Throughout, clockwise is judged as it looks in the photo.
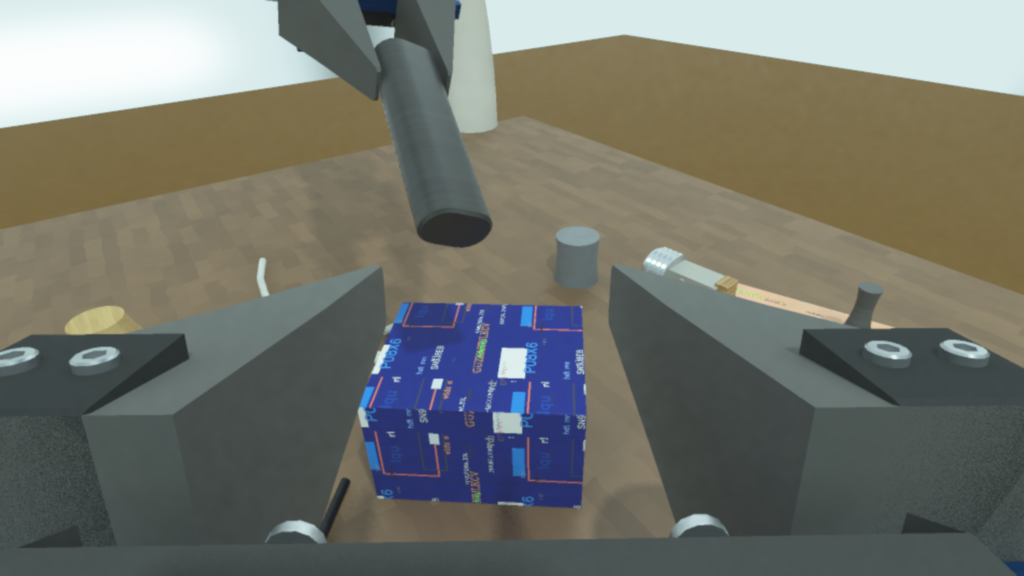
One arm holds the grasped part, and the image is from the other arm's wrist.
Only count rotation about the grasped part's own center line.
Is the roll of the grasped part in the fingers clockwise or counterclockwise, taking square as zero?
clockwise

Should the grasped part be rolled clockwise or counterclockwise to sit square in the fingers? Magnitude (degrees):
17° counterclockwise
